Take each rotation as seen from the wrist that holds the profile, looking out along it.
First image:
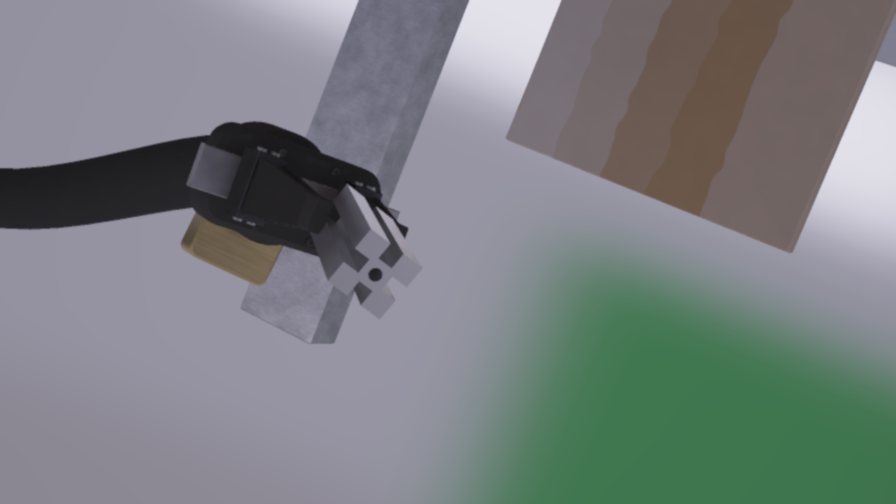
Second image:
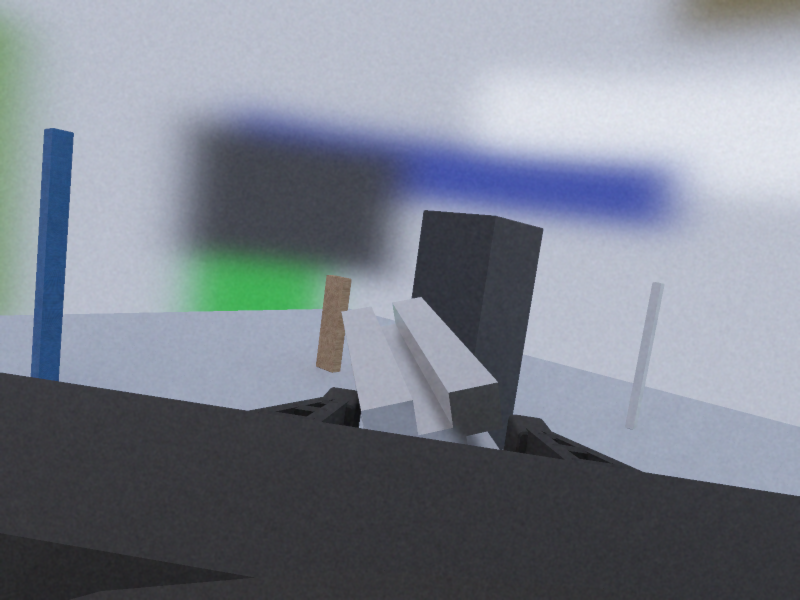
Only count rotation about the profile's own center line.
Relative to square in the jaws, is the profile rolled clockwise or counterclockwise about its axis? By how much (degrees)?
counterclockwise, 16°
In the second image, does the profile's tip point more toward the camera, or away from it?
away
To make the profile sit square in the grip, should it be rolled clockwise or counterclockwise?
clockwise
